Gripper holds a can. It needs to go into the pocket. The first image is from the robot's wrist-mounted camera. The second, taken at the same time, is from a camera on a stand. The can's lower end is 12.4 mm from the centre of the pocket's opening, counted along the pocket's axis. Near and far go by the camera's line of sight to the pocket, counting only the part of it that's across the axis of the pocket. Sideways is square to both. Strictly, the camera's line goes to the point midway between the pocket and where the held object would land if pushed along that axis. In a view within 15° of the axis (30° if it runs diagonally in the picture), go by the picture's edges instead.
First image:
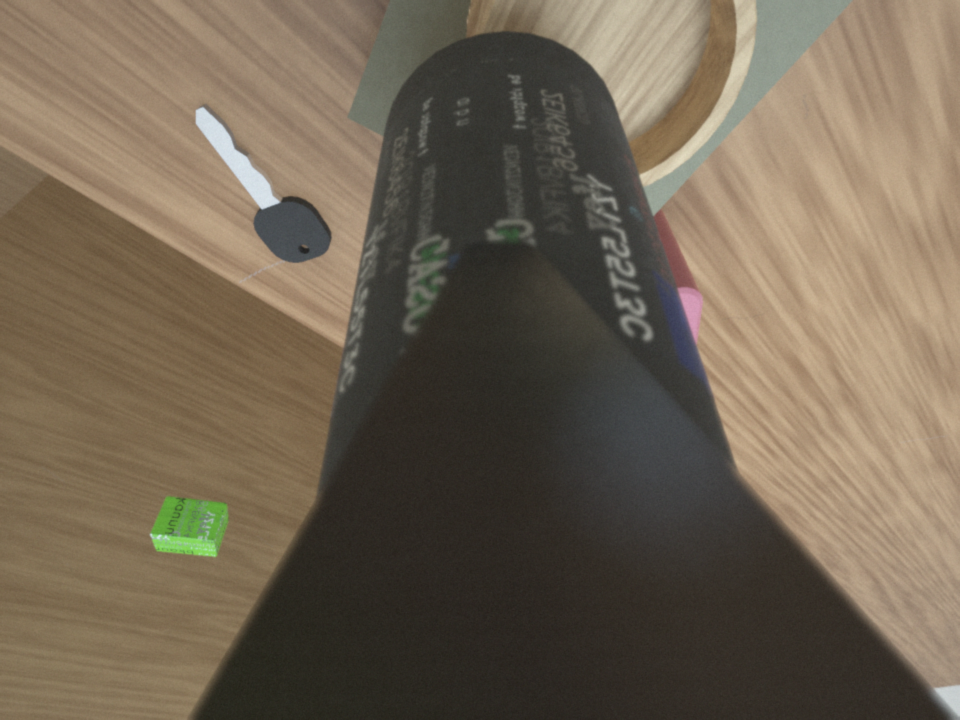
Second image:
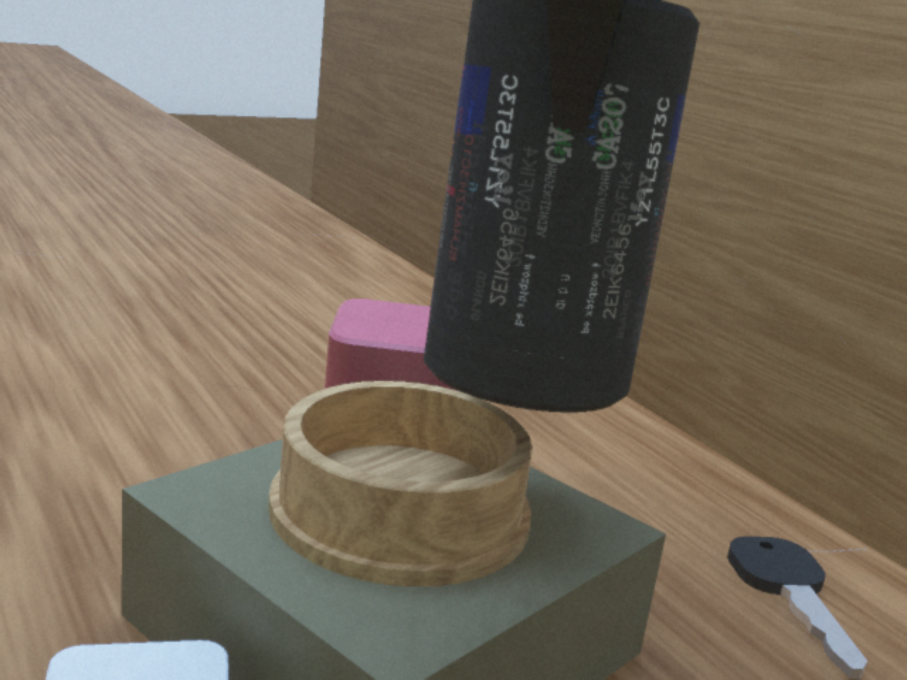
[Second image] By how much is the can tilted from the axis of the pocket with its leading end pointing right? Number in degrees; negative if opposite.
-1
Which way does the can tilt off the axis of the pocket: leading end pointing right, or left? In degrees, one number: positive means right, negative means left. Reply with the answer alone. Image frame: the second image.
-1
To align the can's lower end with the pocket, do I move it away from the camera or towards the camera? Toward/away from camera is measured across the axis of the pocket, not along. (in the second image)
towards
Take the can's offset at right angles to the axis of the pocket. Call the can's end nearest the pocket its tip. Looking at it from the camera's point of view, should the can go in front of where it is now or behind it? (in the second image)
front
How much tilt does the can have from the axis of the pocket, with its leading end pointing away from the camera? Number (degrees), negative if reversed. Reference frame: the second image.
-5
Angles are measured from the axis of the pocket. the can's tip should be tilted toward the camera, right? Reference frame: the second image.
no
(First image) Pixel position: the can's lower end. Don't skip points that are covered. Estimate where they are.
(501, 154)
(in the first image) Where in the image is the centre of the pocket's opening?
(611, 76)
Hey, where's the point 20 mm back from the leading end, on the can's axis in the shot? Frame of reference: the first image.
(505, 220)
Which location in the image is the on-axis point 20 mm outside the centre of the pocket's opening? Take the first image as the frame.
(633, 120)
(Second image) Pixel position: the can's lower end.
(524, 380)
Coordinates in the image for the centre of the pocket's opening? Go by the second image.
(409, 429)
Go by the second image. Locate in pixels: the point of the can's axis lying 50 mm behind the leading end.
(563, 145)
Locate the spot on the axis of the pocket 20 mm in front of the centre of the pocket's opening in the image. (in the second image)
(419, 342)
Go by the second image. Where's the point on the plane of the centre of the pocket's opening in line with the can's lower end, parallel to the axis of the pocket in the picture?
(516, 432)
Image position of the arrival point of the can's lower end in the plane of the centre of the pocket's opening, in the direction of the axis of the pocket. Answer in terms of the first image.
(498, 126)
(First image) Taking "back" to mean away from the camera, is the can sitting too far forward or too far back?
too far back
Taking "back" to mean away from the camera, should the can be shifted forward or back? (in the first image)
forward
